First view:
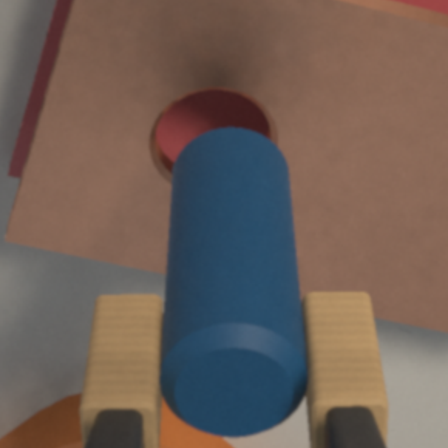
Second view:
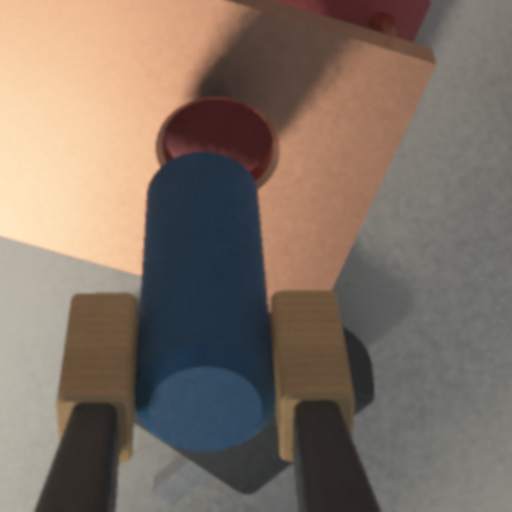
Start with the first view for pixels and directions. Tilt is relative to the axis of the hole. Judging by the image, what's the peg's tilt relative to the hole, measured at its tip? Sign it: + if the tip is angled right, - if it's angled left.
3°

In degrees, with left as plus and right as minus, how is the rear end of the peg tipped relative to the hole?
+3°

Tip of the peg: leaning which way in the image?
Right

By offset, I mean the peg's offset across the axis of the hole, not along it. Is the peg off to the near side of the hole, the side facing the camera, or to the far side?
near

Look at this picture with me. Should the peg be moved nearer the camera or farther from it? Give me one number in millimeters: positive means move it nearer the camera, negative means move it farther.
-1.3 mm

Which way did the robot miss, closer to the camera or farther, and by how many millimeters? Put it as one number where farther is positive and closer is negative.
-1.3 mm

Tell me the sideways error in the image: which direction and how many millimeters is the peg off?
Right, 2.3 mm

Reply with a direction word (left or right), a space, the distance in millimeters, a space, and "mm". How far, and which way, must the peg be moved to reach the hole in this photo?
left 2.3 mm

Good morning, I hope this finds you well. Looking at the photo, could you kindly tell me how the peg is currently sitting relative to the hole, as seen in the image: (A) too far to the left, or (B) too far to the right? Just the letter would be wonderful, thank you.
B
